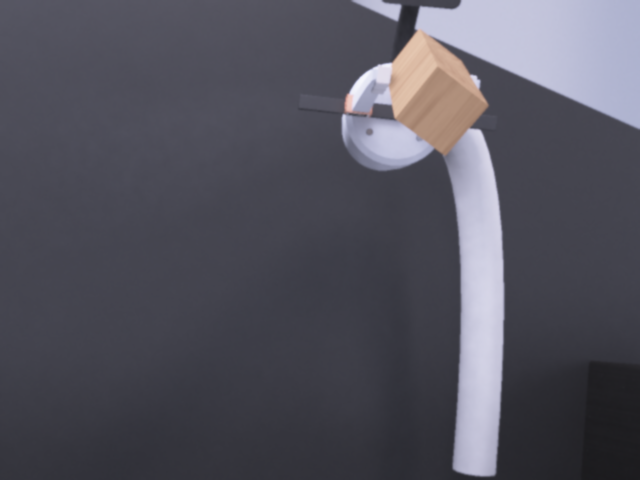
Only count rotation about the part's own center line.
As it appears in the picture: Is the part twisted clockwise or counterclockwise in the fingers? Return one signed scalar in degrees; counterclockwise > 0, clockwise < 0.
-30

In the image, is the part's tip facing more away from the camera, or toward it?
Toward

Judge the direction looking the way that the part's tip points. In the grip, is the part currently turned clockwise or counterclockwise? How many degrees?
Counterclockwise, 30°
